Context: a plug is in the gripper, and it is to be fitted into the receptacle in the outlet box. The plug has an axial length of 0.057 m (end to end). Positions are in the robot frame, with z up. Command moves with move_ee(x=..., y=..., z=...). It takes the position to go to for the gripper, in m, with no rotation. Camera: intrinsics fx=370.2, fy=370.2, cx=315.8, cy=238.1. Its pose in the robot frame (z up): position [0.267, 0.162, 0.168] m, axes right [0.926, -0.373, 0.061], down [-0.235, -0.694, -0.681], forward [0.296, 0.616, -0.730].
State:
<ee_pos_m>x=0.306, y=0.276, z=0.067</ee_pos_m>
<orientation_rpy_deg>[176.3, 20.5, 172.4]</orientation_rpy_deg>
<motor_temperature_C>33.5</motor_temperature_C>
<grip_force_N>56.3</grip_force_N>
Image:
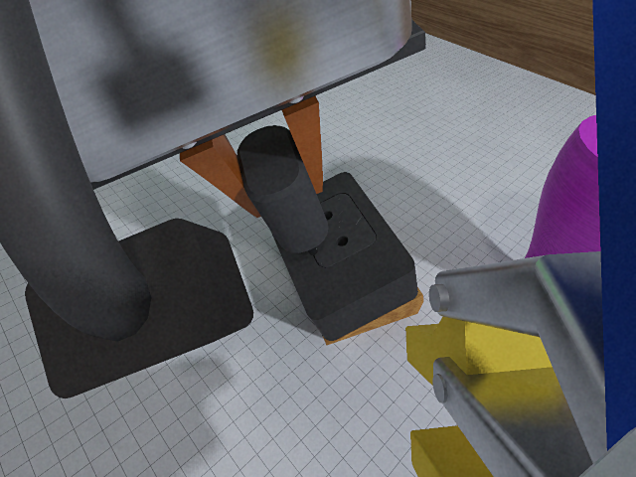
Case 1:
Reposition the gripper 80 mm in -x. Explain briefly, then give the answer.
Now at x=0.306, y=0.276, z=0.067
Move by x=-0.080, y=0.000, z=0.000
x: 0.306 - 0.080 = 0.226
y: 0.276 + 0.000 = 0.276
z: 0.067 + 0.000 = 0.067
=> move_ee(x=0.226, y=0.276, z=0.067)
